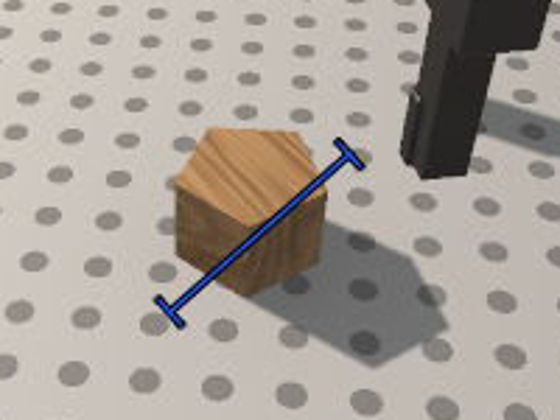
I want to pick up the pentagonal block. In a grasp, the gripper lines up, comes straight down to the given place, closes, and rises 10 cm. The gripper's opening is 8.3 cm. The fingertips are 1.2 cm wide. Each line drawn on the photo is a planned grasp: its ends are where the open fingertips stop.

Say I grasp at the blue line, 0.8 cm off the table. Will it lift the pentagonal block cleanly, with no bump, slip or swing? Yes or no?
Yes
